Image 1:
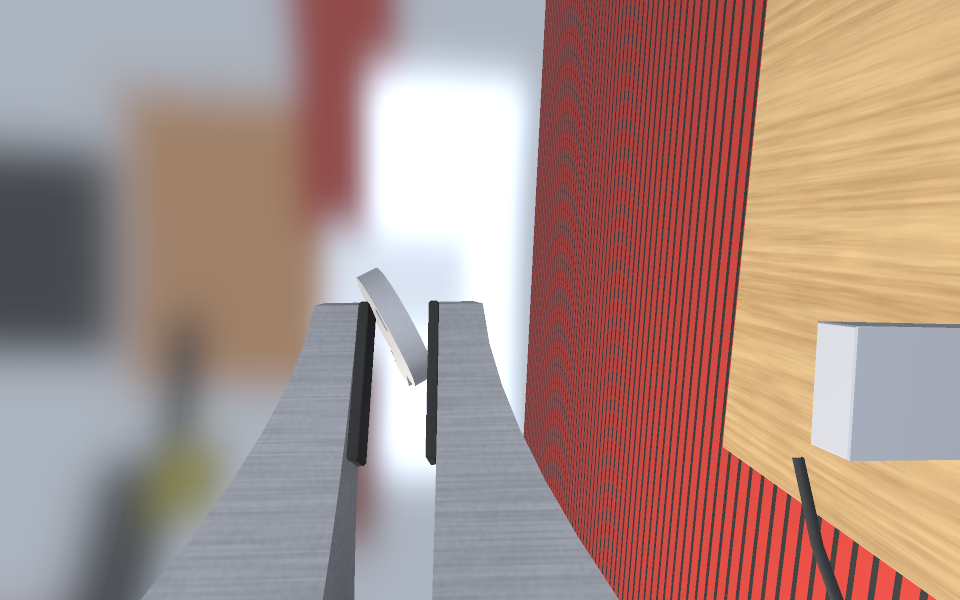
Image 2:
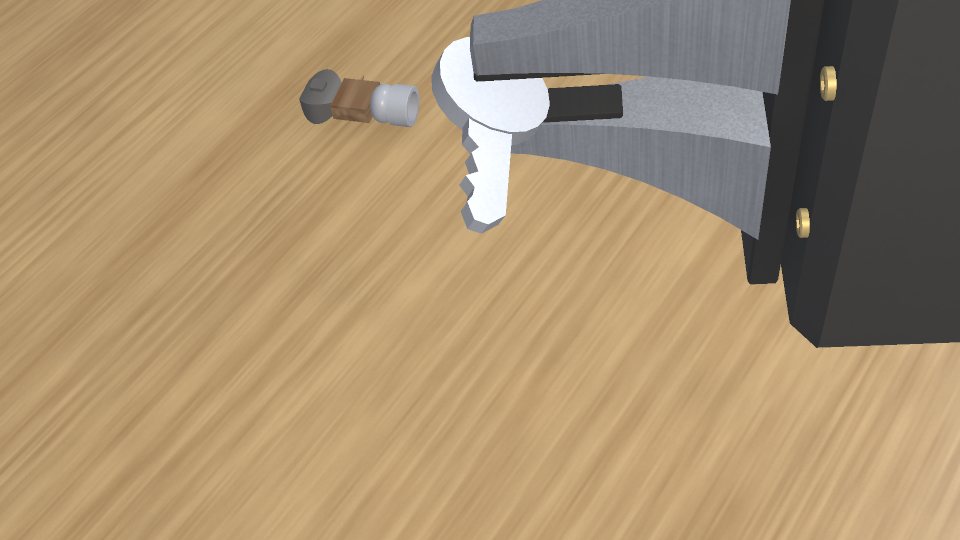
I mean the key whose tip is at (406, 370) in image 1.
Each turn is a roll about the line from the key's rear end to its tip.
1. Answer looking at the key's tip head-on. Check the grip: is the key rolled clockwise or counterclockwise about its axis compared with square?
Clockwise
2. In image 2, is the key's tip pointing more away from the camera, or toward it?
Toward
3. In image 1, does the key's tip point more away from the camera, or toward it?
Away
